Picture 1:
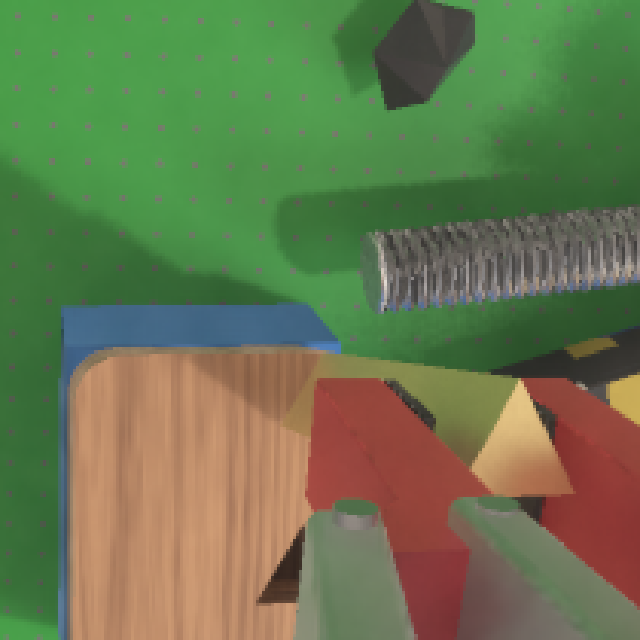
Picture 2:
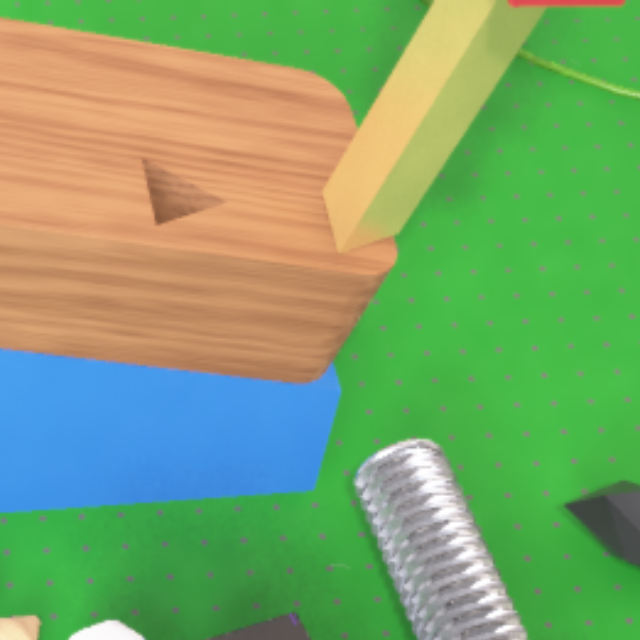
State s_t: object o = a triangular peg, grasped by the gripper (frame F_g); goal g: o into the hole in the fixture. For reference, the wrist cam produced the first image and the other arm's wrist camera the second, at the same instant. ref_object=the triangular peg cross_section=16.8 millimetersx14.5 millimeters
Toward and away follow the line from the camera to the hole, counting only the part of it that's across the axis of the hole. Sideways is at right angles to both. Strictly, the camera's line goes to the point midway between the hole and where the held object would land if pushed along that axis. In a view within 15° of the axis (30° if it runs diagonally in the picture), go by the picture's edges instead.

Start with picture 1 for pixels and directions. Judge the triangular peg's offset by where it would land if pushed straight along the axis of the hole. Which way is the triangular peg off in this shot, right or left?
It's off to the right.
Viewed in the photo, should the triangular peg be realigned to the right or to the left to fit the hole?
Left
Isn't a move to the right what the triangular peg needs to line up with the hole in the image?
No
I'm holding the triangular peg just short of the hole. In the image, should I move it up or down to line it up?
down
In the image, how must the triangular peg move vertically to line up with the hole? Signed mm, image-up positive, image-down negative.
-35.5 mm
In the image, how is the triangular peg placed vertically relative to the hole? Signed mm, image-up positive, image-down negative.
+35.5 mm
